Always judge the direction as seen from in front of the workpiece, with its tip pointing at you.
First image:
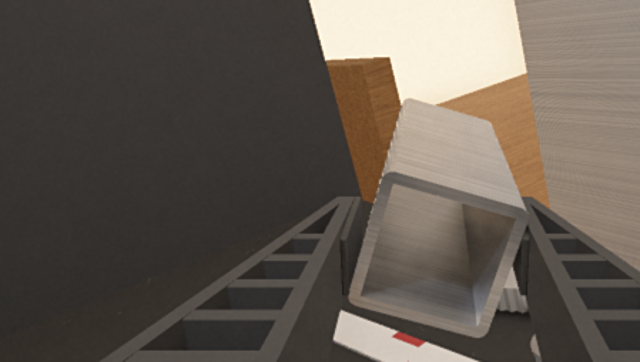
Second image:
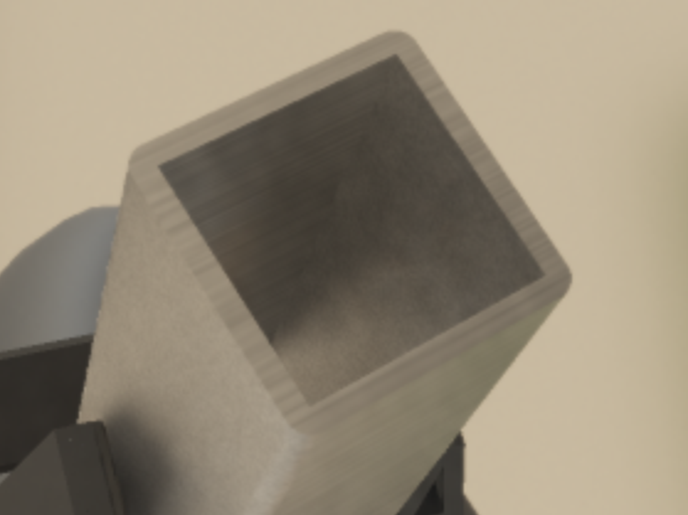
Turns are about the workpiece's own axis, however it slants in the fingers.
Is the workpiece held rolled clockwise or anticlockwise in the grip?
Anticlockwise
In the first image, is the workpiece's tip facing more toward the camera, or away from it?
Away
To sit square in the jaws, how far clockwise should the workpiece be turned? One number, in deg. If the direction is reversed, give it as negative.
17
